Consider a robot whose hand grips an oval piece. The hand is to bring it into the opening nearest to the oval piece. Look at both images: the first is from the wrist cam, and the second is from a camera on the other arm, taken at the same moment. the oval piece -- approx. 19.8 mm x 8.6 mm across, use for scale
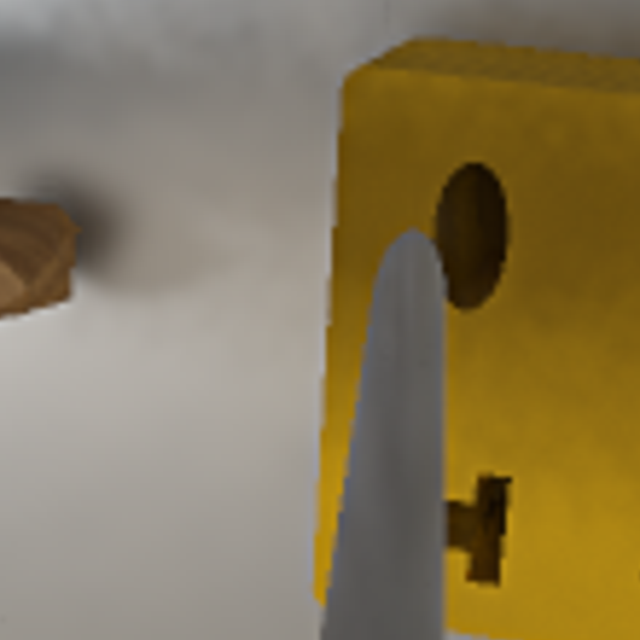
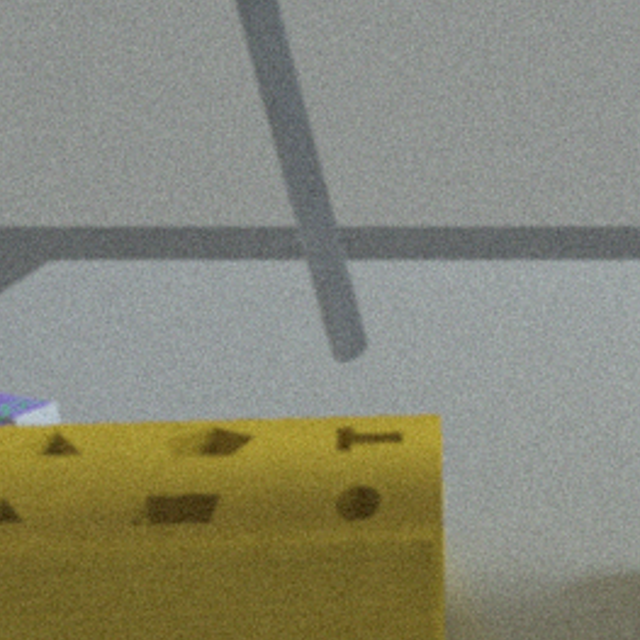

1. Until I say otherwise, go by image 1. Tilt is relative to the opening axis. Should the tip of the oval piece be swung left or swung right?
It should be swung right.
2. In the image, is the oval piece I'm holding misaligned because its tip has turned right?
No
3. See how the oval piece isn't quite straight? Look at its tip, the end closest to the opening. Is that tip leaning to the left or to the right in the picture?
Left
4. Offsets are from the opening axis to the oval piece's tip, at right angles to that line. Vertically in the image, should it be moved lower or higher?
Lower
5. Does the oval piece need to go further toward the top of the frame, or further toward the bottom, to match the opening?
Further toward the bottom
